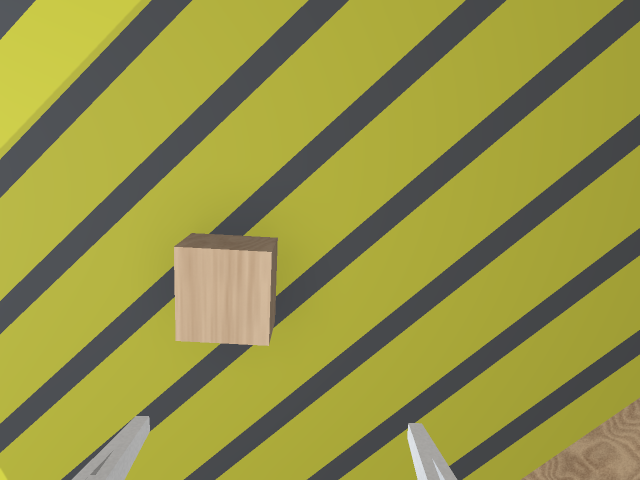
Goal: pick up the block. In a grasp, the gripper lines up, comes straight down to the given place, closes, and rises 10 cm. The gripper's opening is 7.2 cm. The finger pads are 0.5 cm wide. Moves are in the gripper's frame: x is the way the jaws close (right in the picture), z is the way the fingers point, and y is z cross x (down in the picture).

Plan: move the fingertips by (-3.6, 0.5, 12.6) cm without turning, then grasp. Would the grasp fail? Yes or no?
No
